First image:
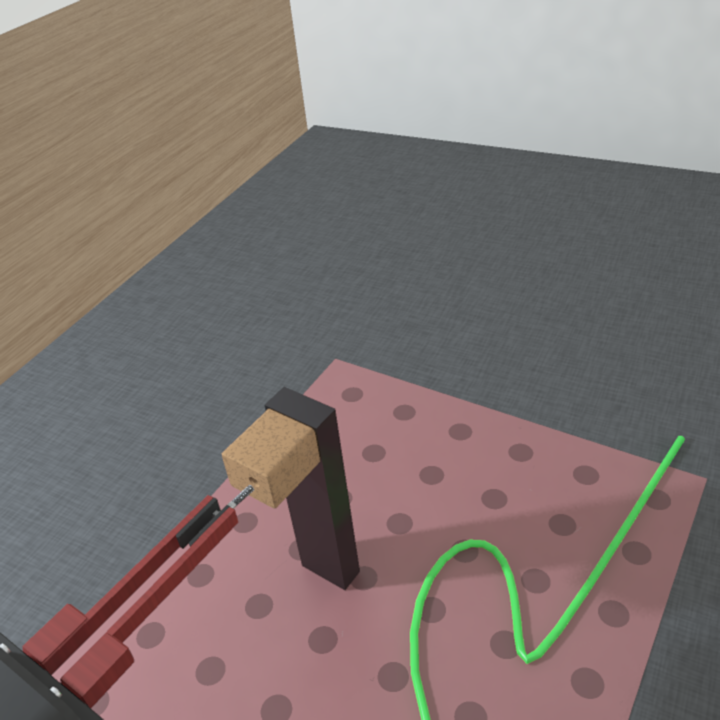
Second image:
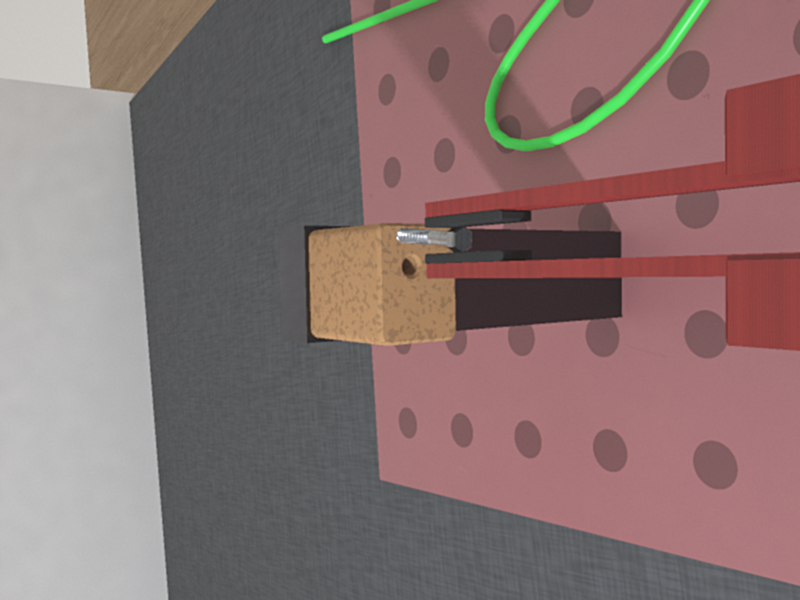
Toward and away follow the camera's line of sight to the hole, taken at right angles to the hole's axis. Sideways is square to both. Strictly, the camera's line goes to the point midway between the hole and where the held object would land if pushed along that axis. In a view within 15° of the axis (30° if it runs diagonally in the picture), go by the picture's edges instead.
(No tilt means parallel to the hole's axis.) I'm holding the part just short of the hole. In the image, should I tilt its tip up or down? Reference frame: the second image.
Down
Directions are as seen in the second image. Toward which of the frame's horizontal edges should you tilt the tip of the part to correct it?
Toward the bottom edge
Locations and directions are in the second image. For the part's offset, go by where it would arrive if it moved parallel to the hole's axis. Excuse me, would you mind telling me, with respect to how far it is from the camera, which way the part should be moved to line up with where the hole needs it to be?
Farther from the camera
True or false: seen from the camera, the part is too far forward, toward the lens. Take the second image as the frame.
True
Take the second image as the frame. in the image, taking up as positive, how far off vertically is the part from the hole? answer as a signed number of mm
+8.7 mm
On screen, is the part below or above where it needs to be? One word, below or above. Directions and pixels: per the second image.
above
